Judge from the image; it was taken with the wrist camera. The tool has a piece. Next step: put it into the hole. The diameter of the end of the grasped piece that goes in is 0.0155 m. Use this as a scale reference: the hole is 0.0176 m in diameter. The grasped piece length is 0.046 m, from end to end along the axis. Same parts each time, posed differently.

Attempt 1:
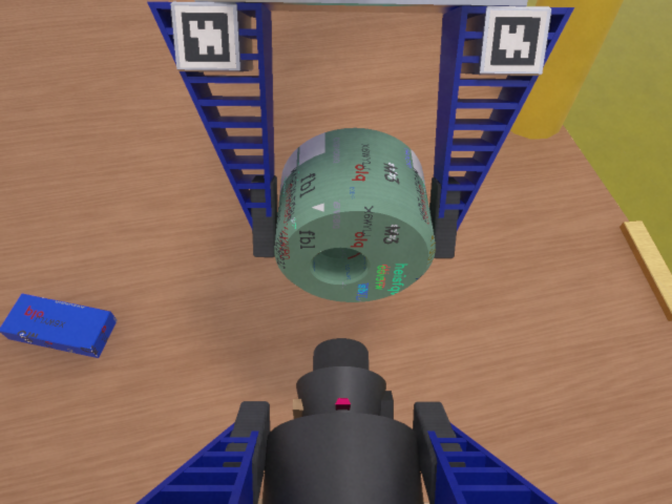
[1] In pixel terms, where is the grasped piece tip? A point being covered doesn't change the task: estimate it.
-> (340, 351)

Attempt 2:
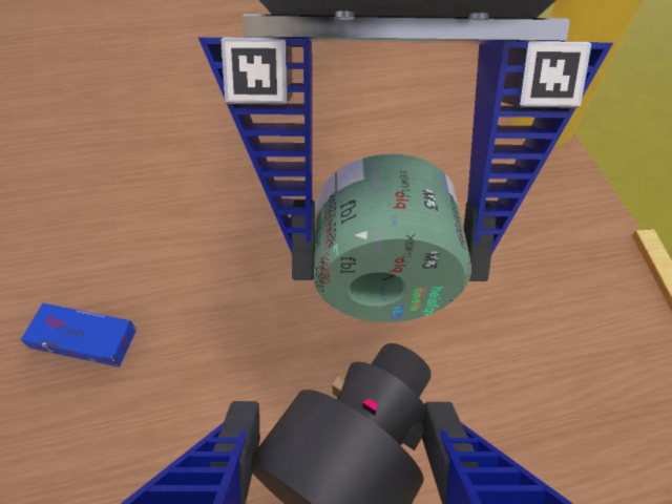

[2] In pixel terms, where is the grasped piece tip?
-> (407, 361)

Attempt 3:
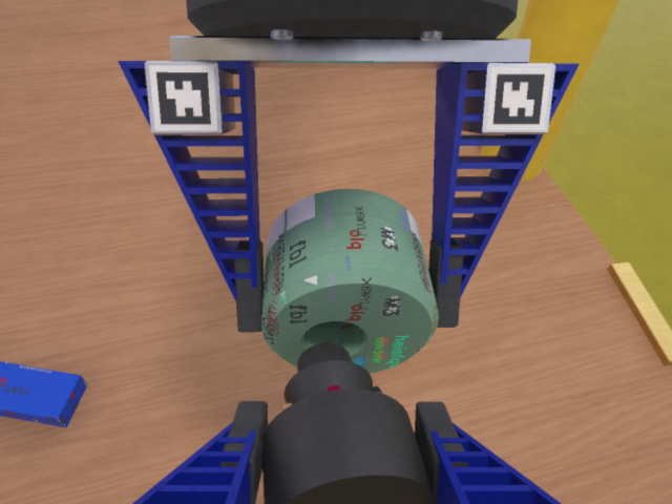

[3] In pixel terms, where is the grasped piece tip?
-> (323, 360)

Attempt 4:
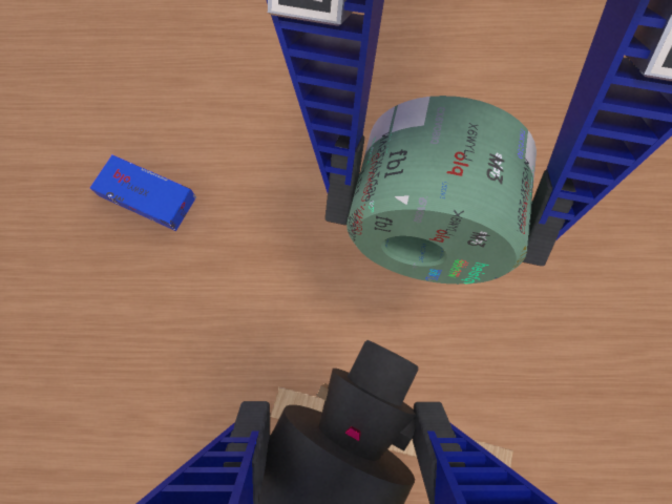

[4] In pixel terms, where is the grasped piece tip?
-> (392, 353)

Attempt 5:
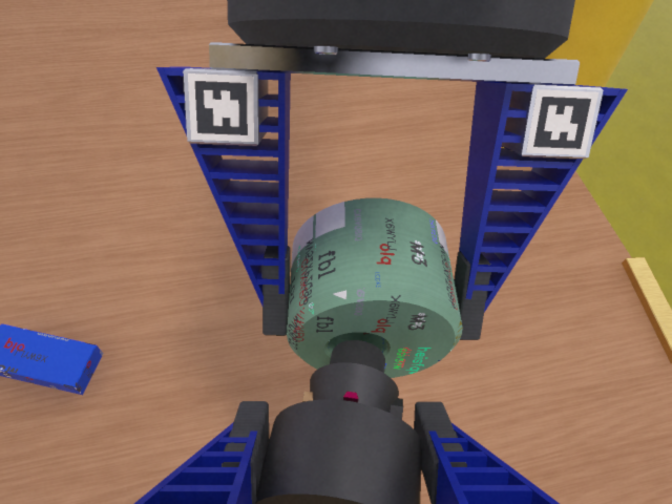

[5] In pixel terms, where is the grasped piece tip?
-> (358, 356)

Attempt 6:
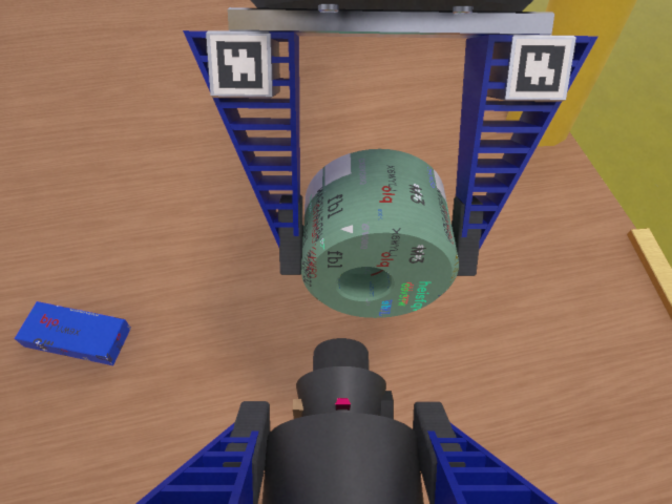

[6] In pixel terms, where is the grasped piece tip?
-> (340, 351)

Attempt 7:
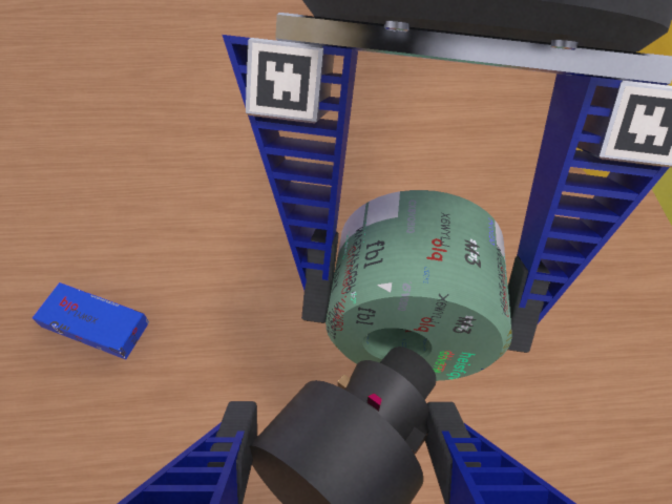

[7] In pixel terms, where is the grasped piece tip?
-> (413, 366)

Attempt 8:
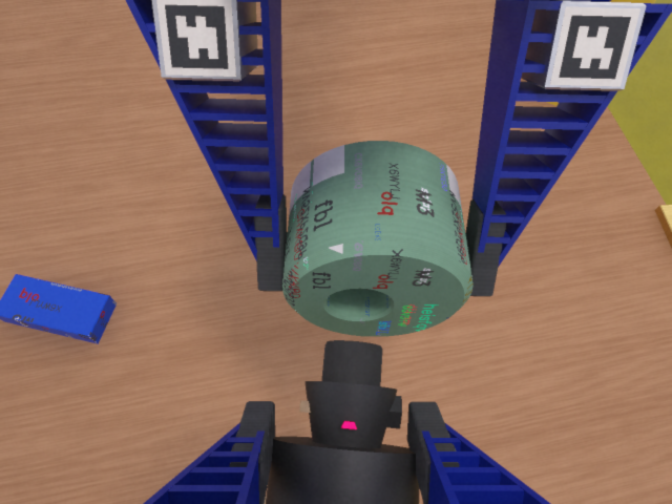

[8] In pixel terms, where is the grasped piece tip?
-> (354, 344)
